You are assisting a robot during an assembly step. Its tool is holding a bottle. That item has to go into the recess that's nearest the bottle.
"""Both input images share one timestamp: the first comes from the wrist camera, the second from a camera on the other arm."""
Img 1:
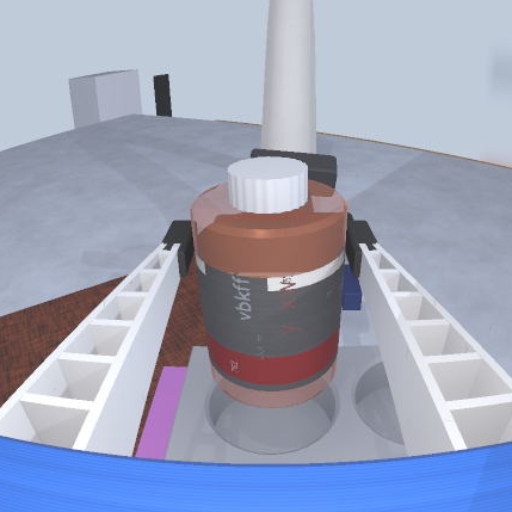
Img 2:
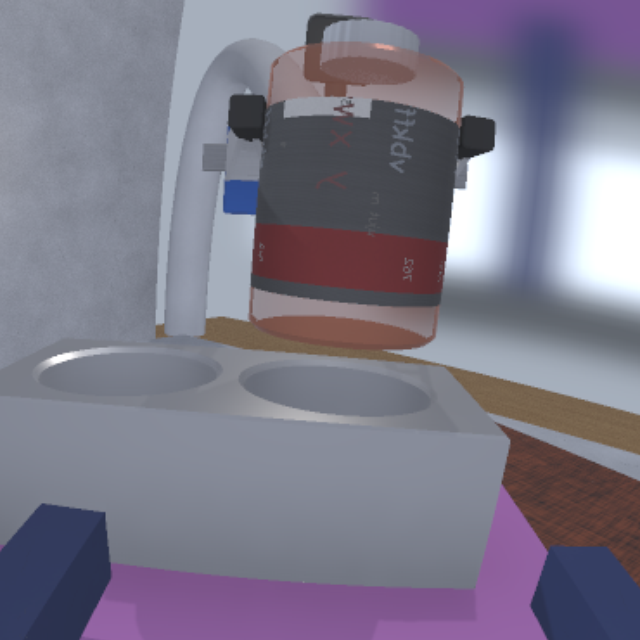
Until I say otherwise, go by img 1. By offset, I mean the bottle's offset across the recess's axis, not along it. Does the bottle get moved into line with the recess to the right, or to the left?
left
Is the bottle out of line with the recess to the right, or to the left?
right
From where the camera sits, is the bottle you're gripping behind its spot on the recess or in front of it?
Behind
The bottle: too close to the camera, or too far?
Too far
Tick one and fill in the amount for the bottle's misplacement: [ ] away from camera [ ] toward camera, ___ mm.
Away from camera, 6 mm
